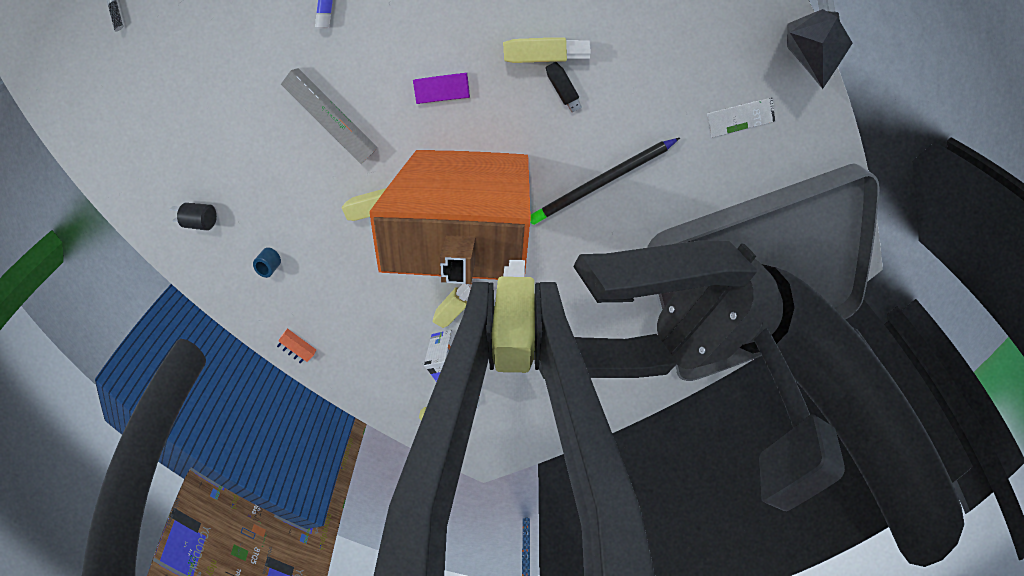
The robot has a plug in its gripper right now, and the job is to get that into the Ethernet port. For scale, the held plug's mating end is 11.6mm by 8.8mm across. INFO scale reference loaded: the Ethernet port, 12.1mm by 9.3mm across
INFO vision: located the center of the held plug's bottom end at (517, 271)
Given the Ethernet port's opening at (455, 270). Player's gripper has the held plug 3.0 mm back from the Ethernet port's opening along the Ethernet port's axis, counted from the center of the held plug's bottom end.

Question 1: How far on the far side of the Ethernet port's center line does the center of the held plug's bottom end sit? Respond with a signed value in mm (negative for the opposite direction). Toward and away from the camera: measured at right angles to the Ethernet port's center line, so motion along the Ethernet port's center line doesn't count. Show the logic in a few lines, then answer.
Tip at (517, 271), Ethernet port at (455, 270)
Gap along the axis ≈ 3.0 mm
Pushed straight in, it lands at (517, 267)
Its miss has a component of 12.1 px to the near side
Scale that way ≈ 1.83 px/mm
Offset = 12.1 / 1.83 = 6.6 mm
So: -6.6

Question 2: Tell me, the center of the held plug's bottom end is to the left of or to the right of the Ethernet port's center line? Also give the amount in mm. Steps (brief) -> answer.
Tip at (517, 271), Ethernet port at (455, 270)
Gap along the axis ≈ 3.0 mm
Pushed straight in, it lands at (517, 267)
Its miss has a component of 60.6 px right
Scale that way ≈ 2.23 px/mm
Offset = 60.6 / 2.23 = 27.2 mm
So: right, 27.2 mm

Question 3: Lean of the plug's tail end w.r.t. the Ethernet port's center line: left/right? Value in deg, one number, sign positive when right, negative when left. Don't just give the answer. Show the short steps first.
Tip at (517, 271)
50 mm back along its center line: (512, 353)
If it were straight, that would be at (515, 356)
The difference has a component of 2.7 px left
At about 2.94 px/mm, that's 2.7 / 2.94 = 0.9 mm
Its tail end leans asin(0.9 / 50) = 1° that way, so its tip points right
So: -1

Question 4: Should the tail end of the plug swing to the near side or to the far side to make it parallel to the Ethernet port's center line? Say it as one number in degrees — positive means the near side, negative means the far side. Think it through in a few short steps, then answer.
Tip at (517, 271)
50 mm back along its center line: (512, 353)
If it were straight, that would be at (515, 356)
The difference has a component of 2.2 px to the near side
At about 2.01 px/mm, that's 2.2 / 2.01 = 1.1 mm
Its tail end leans asin(1.1 / 50) = 1° that way, so its tip points to the far side
So: -1

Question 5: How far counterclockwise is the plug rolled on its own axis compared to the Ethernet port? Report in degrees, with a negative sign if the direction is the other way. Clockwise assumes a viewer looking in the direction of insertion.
4

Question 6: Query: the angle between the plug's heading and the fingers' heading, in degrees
9°

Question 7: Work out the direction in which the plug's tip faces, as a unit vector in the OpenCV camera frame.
[0.03, -0.58, 0.81]

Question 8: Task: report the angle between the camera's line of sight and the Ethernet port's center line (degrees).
36°

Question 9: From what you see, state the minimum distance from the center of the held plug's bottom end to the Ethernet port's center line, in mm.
27.9 mm
